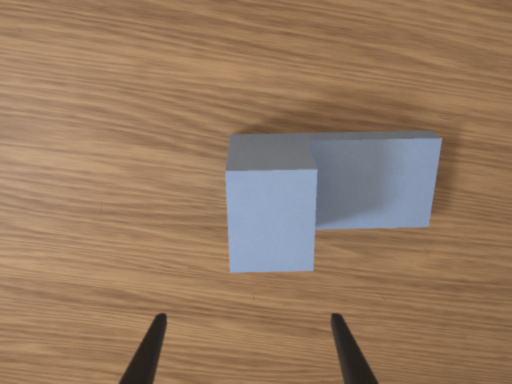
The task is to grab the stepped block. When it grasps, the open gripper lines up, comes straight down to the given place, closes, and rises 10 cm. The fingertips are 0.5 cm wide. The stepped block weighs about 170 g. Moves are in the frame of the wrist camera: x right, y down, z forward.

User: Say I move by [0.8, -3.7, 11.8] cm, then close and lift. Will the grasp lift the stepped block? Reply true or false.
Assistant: true

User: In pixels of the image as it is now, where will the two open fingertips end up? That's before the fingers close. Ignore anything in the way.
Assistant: [222, 193] and [310, 193]

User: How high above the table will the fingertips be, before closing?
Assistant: 1.9 cm

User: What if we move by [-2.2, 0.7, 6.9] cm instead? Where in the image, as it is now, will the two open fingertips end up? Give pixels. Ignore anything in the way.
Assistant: [148, 292] and [257, 292]

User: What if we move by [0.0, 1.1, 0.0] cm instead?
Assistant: [166, 357] and [330, 356]

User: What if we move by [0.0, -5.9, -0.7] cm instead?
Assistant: [162, 117] and [334, 118]

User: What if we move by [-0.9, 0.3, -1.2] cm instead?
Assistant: [125, 341] and [306, 341]

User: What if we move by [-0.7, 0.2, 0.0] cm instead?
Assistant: [143, 327] and [308, 326]

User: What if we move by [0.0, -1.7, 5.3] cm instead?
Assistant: [192, 241] and [309, 242]

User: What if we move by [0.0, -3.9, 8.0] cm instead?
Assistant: [200, 190] and [303, 190]
